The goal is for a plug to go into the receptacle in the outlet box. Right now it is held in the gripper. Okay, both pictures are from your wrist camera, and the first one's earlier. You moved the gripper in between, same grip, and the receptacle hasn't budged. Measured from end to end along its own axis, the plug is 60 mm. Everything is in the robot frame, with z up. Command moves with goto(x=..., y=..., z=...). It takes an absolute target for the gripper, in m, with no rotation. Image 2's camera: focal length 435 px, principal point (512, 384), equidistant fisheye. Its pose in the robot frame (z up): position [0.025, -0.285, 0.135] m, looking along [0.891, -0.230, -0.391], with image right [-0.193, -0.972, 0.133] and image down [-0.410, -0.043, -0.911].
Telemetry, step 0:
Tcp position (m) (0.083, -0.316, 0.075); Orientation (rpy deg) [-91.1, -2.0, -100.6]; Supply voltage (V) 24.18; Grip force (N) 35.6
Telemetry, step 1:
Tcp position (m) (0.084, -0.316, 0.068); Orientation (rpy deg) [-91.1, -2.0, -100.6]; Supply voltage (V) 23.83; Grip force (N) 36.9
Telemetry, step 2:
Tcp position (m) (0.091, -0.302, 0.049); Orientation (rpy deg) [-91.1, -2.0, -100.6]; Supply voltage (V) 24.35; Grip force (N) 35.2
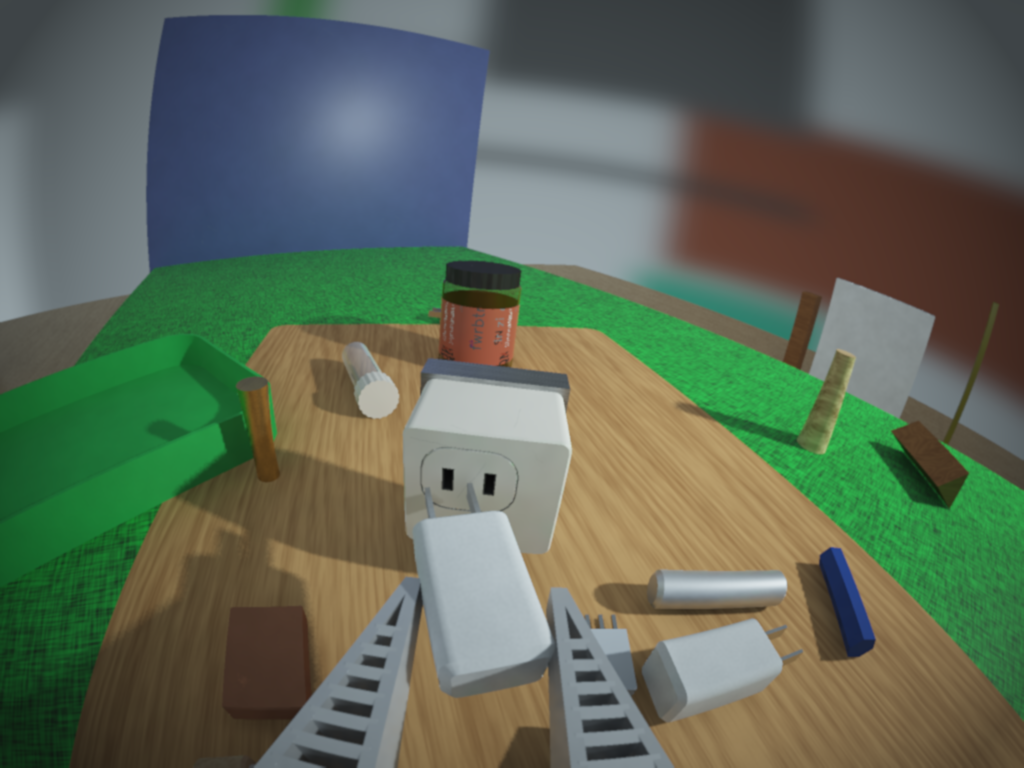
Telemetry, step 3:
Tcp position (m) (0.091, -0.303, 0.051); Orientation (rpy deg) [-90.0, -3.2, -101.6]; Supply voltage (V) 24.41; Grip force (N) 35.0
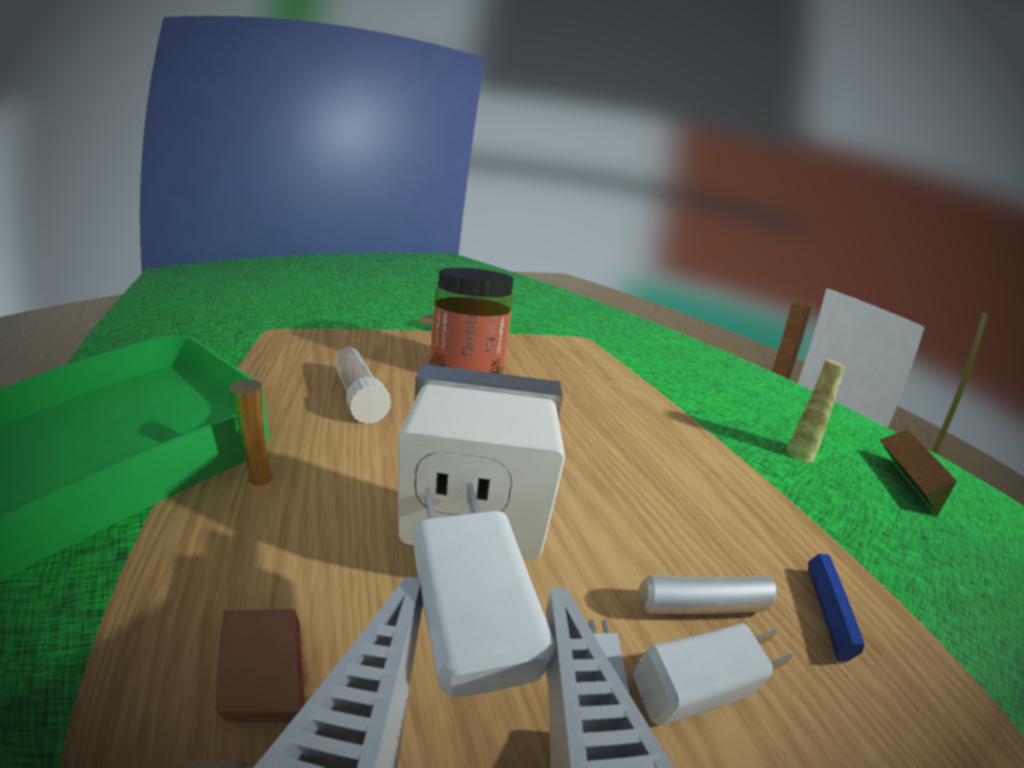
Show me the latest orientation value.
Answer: [-90.0, -3.2, -101.6]
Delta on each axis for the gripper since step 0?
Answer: (0.008, 0.013, -0.024)
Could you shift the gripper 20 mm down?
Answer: goto(x=0.091, y=-0.303, z=0.031)
